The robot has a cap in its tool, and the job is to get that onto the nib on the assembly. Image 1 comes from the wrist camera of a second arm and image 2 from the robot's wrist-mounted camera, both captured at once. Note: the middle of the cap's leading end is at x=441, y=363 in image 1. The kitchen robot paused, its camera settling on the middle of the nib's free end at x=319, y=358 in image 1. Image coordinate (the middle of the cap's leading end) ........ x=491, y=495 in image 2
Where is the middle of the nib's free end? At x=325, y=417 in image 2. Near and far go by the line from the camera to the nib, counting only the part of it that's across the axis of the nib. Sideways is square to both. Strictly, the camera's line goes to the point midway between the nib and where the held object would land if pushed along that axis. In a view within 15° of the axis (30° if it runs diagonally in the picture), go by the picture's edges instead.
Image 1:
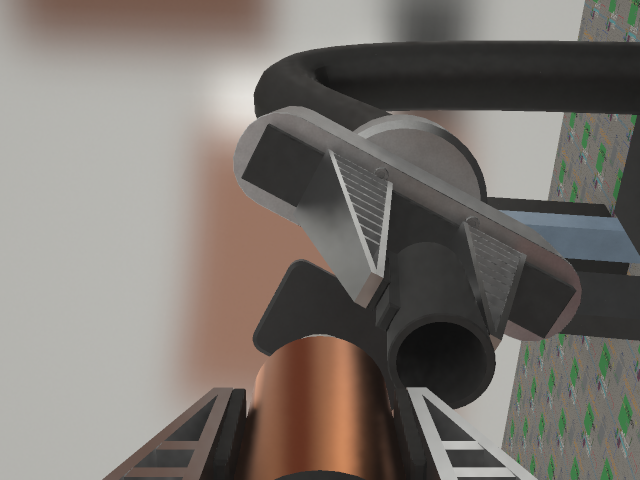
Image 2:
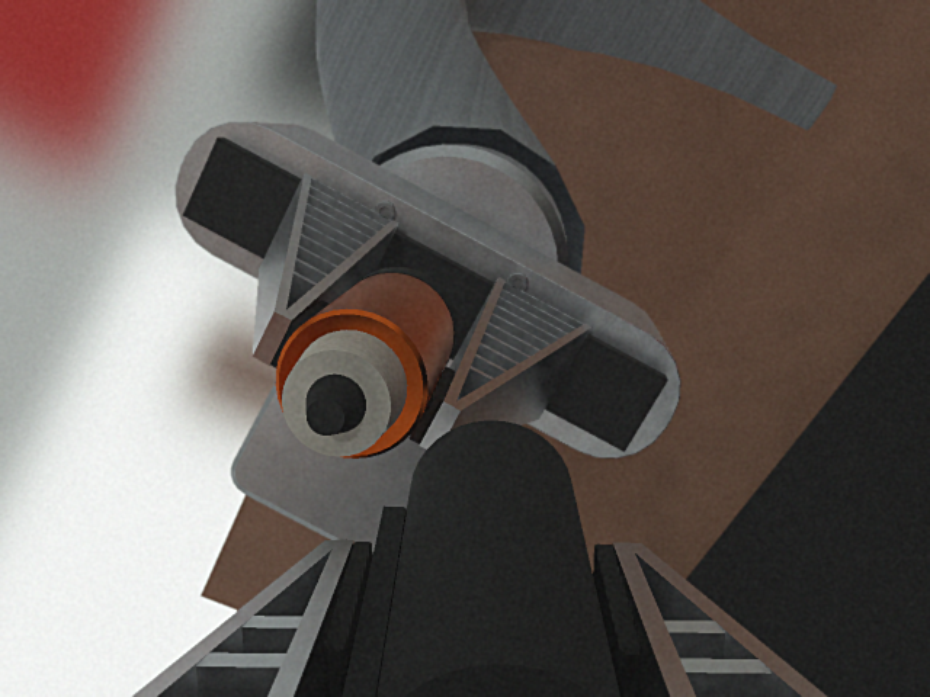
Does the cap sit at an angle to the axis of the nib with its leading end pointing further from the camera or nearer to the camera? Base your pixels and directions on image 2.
Nearer

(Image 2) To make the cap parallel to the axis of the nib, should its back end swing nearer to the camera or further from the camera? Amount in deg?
Nearer, 2 degrees

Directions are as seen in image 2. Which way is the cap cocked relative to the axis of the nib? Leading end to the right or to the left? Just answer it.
Left
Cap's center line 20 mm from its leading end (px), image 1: x=433, y=321
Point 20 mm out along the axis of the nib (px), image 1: x=319, y=318
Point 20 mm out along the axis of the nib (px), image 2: x=279, y=473
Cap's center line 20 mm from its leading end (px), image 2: x=493, y=581
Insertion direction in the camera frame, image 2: [0.09, -0.21, 0.97]
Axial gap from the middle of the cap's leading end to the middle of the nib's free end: 1.1 mm
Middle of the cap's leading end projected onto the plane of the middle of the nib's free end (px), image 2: x=491, y=492
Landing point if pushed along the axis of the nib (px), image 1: x=442, y=366
